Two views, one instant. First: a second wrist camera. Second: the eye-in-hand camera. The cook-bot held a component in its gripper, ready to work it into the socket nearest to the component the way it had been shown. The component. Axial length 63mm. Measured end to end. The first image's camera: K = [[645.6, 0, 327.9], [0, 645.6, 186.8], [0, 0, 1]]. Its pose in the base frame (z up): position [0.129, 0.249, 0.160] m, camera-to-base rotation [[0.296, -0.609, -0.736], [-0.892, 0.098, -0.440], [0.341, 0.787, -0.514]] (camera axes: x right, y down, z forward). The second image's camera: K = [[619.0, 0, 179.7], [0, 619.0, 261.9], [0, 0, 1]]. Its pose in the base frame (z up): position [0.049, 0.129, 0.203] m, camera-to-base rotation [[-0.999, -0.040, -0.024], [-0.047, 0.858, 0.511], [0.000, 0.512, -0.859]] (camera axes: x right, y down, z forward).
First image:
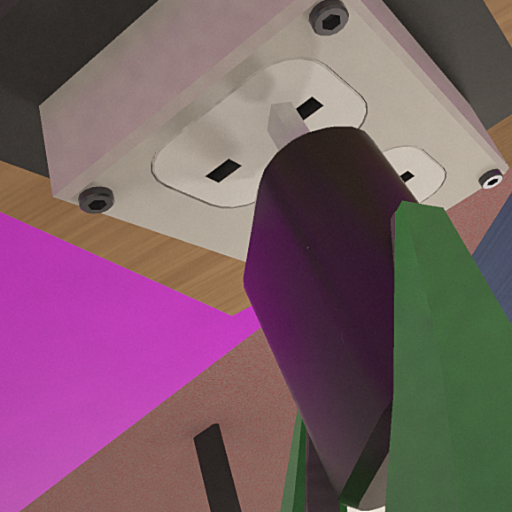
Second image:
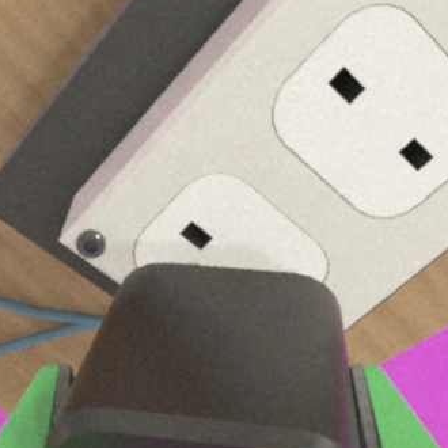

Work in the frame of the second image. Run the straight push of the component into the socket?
Not yet. Tilt the component's rear end 8° right and 4° to the far side, pivoting on its tip. Turn it 41° clockwise, as seen from its rear end. Then push it straight in.

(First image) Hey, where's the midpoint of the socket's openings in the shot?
(263, 141)

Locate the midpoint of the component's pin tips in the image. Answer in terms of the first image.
(270, 157)

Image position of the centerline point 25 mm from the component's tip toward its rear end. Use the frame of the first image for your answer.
(321, 248)

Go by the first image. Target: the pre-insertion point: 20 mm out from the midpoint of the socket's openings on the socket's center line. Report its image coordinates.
(293, 221)

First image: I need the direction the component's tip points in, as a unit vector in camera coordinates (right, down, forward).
[-0.42, -0.68, 0.60]

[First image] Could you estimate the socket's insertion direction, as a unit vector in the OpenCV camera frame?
[-0.34, -0.79, 0.51]

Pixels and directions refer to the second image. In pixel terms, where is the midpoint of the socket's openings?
(231, 263)

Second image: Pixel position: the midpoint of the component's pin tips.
(233, 272)

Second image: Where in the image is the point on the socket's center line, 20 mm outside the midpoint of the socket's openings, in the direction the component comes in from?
(238, 313)

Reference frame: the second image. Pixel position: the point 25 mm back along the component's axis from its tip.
(222, 334)

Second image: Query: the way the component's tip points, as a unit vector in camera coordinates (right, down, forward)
[0.16, -0.46, 0.87]

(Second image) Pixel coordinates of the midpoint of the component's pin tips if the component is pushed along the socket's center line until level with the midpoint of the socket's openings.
(232, 262)

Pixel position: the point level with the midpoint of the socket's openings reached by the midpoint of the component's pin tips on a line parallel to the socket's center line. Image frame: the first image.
(263, 142)
